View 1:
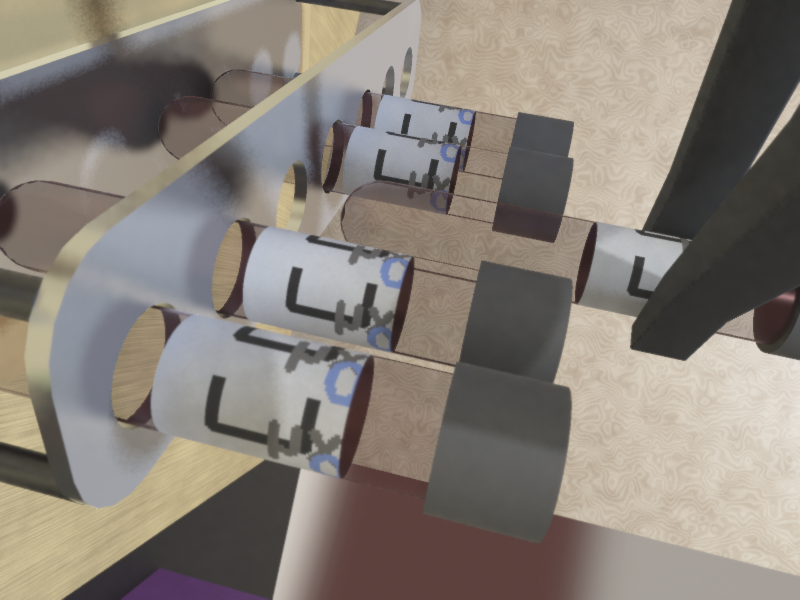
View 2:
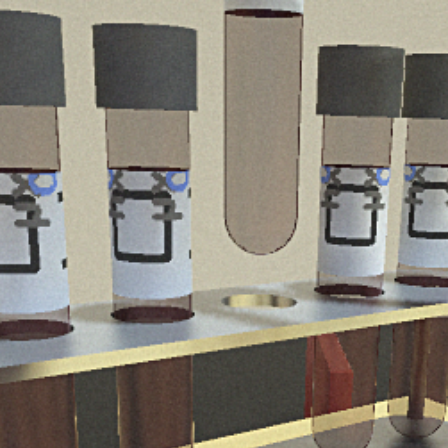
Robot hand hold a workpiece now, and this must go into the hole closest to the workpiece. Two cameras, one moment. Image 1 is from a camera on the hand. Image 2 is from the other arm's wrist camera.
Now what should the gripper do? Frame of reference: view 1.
It's lined up and straight, so slide it straight in.
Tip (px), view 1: (342, 213)
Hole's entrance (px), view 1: (292, 203)
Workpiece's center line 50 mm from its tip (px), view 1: (588, 263)
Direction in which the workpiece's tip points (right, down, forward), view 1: [-0.97, -0.21, 0.12]
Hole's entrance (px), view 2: (258, 301)
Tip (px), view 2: (260, 254)
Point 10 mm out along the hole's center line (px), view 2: (259, 258)
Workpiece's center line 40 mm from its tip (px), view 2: (263, 62)
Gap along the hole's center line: 10.9 mm
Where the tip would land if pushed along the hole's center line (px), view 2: (259, 301)
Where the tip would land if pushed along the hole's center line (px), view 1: (292, 203)
